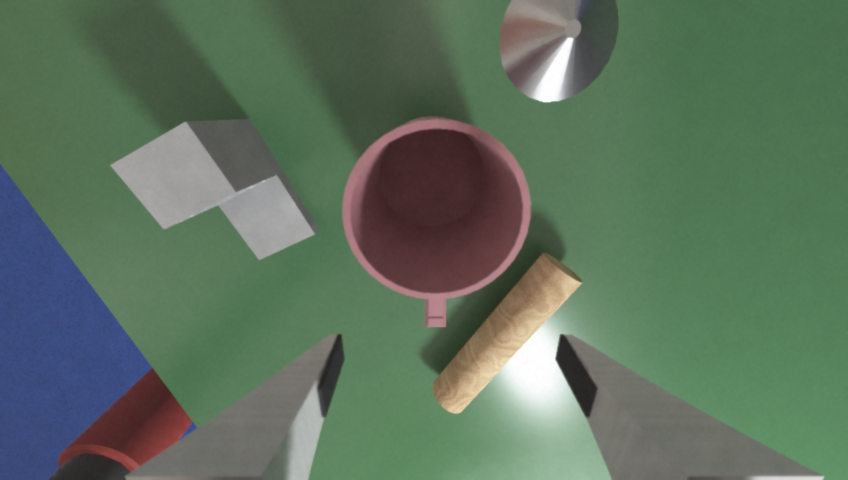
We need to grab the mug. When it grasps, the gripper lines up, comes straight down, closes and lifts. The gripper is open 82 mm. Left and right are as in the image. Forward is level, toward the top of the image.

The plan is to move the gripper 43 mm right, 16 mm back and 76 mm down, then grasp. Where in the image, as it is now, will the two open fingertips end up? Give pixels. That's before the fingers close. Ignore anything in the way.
[443, 282] and [573, 282]

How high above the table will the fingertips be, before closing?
66 mm

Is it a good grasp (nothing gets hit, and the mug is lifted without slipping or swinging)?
No.

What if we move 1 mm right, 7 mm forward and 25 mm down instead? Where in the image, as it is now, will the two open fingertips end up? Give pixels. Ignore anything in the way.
[356, 295] and [539, 295]

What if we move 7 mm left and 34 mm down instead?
[345, 298] and [514, 298]
